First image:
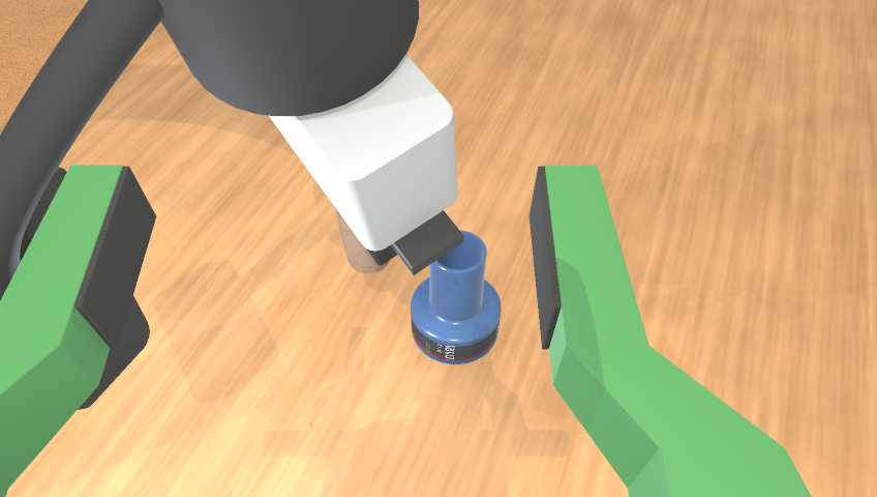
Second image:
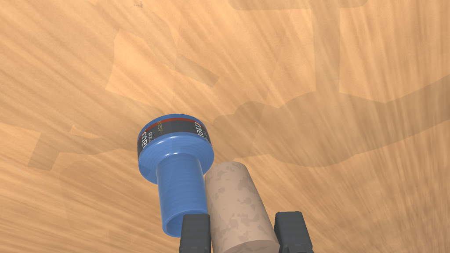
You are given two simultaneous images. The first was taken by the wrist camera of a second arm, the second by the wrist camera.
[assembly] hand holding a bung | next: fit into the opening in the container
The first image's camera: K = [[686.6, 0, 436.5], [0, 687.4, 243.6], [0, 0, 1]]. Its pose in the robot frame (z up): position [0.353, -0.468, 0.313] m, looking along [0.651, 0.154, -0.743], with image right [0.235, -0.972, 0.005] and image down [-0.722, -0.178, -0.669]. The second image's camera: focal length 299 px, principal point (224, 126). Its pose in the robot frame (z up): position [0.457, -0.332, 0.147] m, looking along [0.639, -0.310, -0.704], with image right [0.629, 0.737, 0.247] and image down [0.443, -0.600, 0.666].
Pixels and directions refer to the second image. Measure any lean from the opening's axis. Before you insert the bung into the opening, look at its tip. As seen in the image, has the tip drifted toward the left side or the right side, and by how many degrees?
The right side, 2 degrees

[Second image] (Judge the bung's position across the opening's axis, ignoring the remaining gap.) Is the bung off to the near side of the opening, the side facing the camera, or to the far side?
near

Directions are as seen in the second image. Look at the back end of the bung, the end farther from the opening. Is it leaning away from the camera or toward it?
Toward it

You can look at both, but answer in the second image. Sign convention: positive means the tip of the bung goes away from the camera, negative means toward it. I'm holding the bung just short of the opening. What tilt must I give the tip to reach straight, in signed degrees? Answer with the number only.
-2

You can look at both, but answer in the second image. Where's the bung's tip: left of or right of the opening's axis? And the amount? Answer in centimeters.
right, 2.34 cm

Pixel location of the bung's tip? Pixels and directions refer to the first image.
(369, 256)

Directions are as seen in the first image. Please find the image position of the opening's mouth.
(458, 250)

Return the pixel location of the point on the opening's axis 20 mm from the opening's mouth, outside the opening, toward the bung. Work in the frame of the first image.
(459, 221)

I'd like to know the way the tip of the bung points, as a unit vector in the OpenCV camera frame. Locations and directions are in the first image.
[-0.01, 0.63, 0.77]

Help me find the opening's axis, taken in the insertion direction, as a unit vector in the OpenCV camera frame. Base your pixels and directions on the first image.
[0.00, 0.67, 0.74]

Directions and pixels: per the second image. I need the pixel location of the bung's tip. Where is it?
(226, 176)

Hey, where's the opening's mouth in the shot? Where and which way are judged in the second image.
(188, 224)

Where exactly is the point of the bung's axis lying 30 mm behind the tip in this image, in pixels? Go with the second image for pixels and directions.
(242, 236)

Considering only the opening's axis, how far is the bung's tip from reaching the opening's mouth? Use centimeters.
0.19 cm

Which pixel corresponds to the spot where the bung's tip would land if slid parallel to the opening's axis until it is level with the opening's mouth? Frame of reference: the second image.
(225, 173)

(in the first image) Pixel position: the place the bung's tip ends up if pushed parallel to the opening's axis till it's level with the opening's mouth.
(369, 259)
